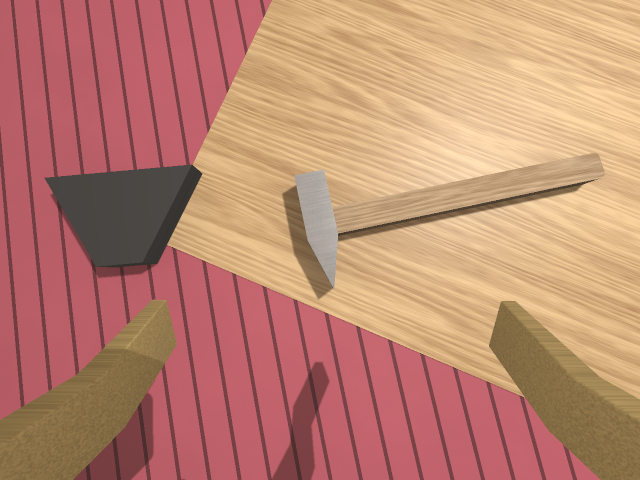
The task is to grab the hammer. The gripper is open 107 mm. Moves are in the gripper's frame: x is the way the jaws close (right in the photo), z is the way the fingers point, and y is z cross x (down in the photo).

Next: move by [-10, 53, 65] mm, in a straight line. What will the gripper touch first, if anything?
Nothing

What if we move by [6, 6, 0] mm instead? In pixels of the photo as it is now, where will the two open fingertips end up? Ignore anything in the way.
[194, 338] and [509, 339]

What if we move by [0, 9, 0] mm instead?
[176, 343] and [488, 344]
